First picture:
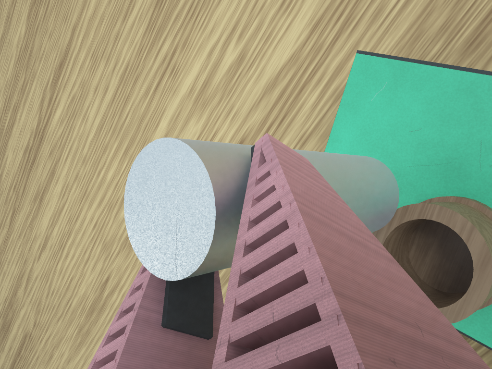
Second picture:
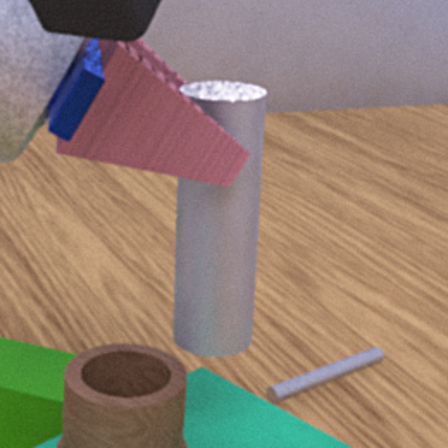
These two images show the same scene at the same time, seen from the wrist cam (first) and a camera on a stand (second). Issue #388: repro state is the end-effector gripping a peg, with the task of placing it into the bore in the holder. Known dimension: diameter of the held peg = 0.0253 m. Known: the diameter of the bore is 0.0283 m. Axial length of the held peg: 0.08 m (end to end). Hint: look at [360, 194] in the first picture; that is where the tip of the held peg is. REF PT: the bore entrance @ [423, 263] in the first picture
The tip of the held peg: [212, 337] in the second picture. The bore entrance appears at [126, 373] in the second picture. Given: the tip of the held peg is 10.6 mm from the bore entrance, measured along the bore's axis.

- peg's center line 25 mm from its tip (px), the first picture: [321, 197]
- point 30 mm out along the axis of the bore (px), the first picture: [386, 278]
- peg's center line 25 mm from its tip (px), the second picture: [215, 264]
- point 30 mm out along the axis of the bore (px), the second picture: [130, 285]
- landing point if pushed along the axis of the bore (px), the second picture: [210, 367]
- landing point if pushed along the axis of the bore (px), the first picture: [374, 194]
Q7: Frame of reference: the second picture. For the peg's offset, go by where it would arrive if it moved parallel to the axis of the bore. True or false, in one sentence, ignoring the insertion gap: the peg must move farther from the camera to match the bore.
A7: False, it must not move farther from the camera.
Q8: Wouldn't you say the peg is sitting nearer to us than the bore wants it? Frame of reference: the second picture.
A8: No
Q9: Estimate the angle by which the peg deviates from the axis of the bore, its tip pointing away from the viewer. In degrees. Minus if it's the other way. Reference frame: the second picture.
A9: 0
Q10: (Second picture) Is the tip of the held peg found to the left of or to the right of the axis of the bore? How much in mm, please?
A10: 26.5 mm right
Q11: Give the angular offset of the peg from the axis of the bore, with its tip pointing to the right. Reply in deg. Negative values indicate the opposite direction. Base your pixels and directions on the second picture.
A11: 2
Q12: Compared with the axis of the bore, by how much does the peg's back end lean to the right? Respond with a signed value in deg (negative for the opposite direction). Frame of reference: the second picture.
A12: -2
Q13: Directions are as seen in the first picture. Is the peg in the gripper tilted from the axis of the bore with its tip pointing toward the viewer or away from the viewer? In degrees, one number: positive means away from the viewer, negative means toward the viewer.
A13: 0
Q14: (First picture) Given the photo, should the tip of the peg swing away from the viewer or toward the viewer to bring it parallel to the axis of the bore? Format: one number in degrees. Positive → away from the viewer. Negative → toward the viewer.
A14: 0
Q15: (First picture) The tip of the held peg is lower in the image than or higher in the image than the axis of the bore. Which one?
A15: higher
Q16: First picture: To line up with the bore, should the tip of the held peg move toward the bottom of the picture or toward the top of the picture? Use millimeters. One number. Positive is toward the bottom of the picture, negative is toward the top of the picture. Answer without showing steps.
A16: 25.0
